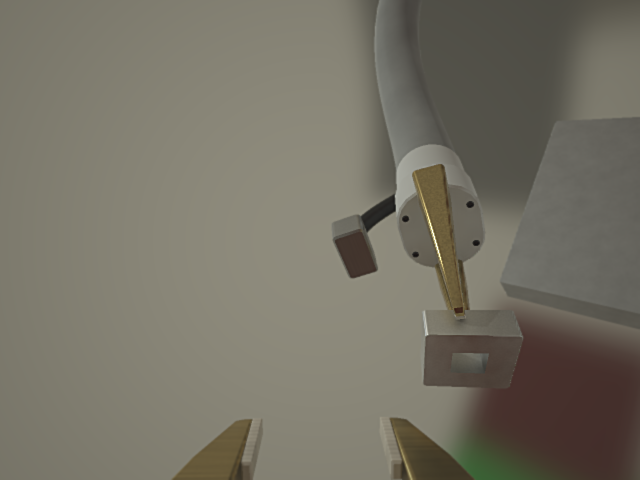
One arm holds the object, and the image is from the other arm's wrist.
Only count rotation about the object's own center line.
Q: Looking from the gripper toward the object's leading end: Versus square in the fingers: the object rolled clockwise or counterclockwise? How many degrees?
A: Counterclockwise, 12.4°

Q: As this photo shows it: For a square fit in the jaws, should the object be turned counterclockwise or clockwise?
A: Counterclockwise

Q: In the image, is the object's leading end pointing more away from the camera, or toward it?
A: Toward
